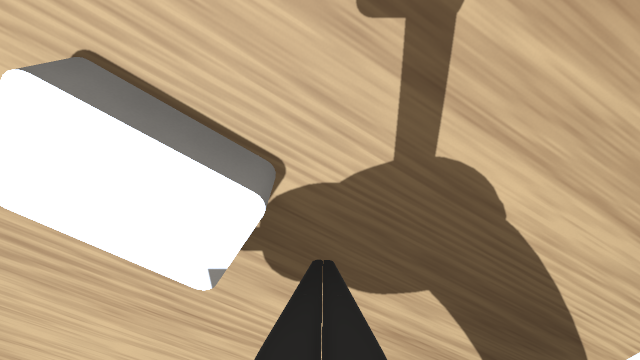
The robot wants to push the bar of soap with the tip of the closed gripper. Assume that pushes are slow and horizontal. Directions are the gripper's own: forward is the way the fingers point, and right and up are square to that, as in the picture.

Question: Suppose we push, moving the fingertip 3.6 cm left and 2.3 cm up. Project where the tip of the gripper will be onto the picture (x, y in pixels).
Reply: [232, 219]

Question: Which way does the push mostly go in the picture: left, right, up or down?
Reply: left

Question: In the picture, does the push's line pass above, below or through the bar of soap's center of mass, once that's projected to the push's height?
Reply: Through it

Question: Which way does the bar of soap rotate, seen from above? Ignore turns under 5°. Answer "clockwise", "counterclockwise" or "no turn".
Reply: no turn
